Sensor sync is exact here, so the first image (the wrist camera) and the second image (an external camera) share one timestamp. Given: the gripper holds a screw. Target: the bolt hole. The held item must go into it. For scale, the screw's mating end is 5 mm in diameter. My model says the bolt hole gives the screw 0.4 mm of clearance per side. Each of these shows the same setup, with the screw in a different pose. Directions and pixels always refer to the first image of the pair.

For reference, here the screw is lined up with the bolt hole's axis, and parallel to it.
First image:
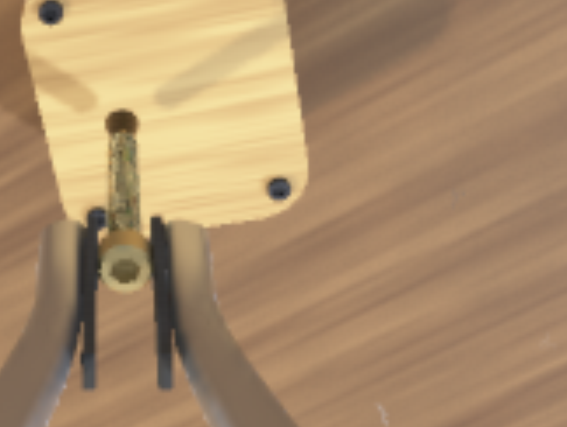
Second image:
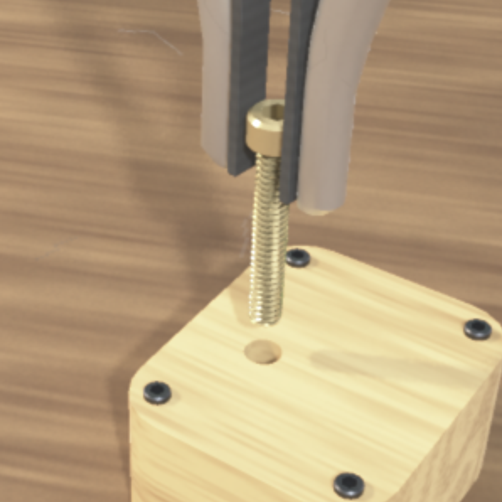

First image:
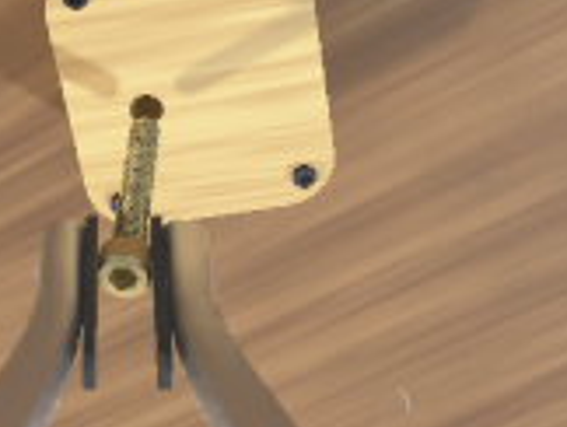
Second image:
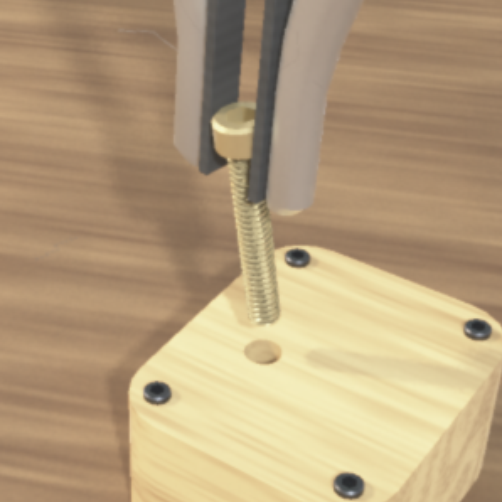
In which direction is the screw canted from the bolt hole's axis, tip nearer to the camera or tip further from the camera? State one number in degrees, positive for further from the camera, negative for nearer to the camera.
-6
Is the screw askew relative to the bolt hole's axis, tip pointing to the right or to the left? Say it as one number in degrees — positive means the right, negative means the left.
+5
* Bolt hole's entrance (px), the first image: (146, 110)
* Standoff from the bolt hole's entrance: 6.5 mm
